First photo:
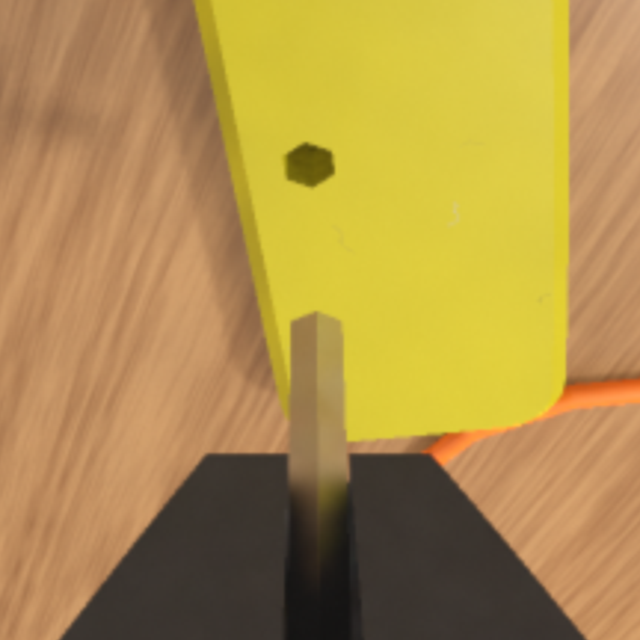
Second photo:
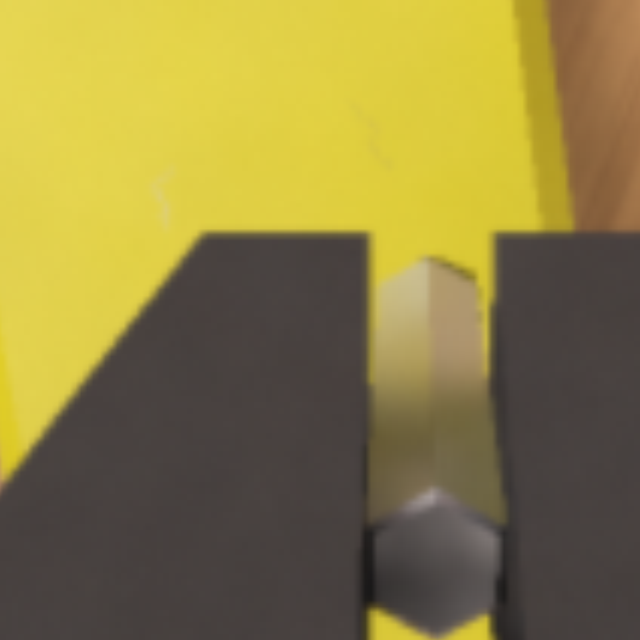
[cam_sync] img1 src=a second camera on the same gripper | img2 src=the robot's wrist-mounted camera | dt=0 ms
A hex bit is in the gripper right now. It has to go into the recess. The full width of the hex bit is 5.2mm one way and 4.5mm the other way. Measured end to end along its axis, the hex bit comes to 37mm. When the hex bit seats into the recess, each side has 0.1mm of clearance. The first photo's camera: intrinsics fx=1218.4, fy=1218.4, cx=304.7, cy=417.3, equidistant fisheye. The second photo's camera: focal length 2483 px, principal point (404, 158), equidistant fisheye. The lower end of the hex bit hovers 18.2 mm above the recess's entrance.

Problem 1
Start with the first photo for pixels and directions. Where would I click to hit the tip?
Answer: (316, 329)
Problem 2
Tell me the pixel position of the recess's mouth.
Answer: (308, 165)
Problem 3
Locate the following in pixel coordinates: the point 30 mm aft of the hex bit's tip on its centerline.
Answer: (319, 627)
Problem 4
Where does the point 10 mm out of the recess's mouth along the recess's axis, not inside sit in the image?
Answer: (309, 229)
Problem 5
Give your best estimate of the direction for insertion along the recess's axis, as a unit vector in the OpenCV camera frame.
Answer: [0.00, -0.73, 0.68]
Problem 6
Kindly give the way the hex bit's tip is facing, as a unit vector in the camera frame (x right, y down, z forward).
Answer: [0.00, -0.76, 0.64]
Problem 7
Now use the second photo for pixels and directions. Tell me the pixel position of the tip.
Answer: (427, 311)
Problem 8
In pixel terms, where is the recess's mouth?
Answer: (435, 303)
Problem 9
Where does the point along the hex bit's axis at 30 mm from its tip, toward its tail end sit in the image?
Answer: (433, 506)
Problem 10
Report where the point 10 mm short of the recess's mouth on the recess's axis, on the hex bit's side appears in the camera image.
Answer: (438, 357)
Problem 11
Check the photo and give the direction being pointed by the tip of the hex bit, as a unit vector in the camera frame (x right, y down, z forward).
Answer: [0.00, -0.16, 0.99]
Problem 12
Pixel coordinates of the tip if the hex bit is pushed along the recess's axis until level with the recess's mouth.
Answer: (424, 218)
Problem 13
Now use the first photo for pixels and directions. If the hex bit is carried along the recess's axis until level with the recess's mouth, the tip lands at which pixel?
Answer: (315, 204)
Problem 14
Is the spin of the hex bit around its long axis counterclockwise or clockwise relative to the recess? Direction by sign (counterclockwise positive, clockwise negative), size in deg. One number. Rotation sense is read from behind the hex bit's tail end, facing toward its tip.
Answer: -8
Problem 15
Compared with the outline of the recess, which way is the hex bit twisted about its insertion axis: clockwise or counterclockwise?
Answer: It's twisted clockwise.
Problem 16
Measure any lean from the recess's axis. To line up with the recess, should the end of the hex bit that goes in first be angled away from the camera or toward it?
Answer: away
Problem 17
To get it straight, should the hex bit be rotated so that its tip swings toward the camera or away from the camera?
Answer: Away from the camera
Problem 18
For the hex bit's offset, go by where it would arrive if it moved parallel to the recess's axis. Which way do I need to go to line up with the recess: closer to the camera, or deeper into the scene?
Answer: Closer to the camera.
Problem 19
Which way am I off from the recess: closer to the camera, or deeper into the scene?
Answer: Deeper into the scene.
